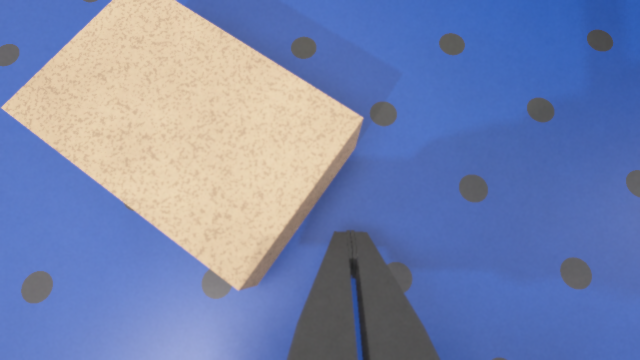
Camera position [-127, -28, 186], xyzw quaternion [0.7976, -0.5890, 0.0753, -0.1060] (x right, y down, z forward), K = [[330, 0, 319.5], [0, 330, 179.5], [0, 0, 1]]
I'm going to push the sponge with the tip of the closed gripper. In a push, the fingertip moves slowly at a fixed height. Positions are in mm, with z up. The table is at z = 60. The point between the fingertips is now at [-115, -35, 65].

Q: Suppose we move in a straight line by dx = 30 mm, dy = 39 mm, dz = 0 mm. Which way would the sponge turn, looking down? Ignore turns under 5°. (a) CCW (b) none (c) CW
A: a

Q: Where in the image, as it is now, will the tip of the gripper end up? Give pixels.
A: [275, 137]

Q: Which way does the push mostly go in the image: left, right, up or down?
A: up

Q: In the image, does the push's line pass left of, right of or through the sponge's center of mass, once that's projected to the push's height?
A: Right of it

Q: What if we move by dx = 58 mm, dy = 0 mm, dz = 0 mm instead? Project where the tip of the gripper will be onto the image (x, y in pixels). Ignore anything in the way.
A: [388, 103]

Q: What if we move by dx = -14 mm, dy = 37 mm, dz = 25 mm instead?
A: [219, 242]

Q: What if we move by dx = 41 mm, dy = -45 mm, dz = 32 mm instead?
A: [548, 139]
